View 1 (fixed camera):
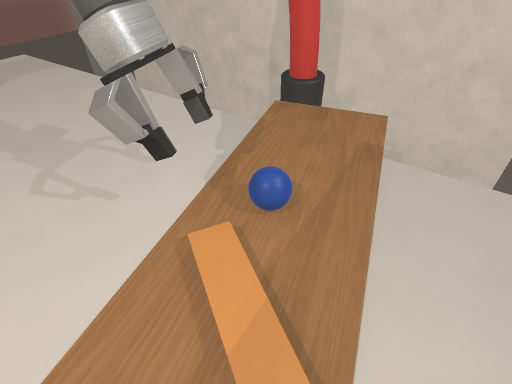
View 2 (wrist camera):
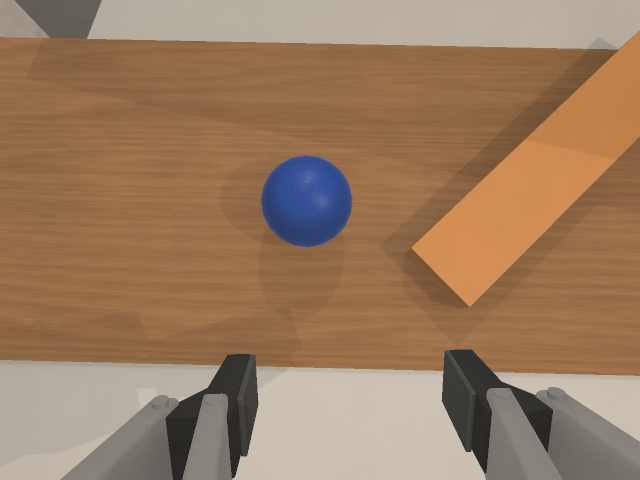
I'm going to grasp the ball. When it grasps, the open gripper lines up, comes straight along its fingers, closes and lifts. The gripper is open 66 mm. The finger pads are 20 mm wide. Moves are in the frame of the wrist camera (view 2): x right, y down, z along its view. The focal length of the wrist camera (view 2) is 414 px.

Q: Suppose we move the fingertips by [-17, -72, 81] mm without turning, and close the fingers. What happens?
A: It's held firmly, and lifts cleanly.

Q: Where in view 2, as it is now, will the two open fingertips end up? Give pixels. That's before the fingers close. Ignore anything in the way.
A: [249, 198] and [368, 196]

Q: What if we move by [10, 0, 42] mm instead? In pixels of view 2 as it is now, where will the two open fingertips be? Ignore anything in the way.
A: [293, 348] and [437, 345]

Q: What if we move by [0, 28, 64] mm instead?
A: [276, 391] and [405, 389]
